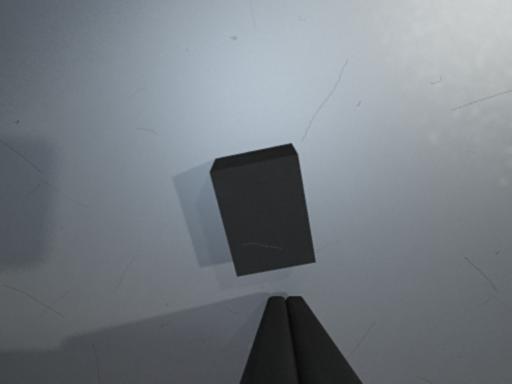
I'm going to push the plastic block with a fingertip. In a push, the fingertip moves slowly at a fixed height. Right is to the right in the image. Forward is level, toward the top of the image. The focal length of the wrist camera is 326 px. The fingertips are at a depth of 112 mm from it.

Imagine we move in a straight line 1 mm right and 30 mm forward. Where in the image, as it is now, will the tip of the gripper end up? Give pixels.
(291, 232)

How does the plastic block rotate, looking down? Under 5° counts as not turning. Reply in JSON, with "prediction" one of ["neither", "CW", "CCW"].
{"prediction": "CCW"}

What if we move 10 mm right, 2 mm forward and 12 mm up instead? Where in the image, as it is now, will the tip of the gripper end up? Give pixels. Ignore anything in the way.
(321, 328)
